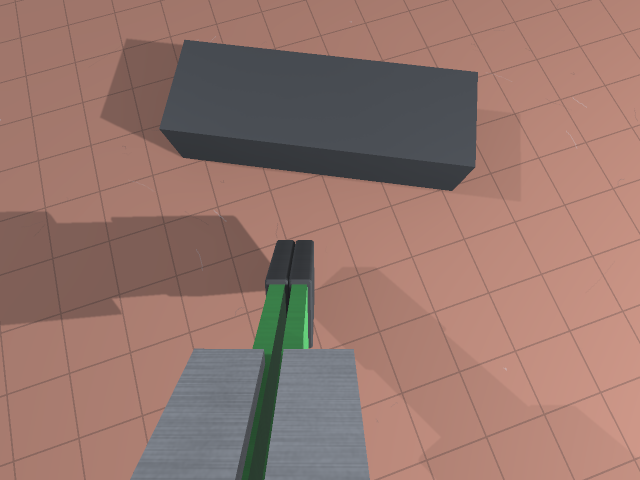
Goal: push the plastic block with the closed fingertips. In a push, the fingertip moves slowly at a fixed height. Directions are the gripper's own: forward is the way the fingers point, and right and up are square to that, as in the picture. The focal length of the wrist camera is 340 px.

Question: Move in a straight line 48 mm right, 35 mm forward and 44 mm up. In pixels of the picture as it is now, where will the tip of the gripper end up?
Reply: [408, 141]

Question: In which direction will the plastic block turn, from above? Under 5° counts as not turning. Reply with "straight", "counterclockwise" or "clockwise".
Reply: counterclockwise

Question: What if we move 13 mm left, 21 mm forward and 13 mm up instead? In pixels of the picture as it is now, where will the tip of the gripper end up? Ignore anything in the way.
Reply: [268, 219]

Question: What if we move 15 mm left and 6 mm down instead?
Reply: [259, 282]

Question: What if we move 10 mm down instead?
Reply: [296, 291]

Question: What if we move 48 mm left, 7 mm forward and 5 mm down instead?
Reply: [183, 272]
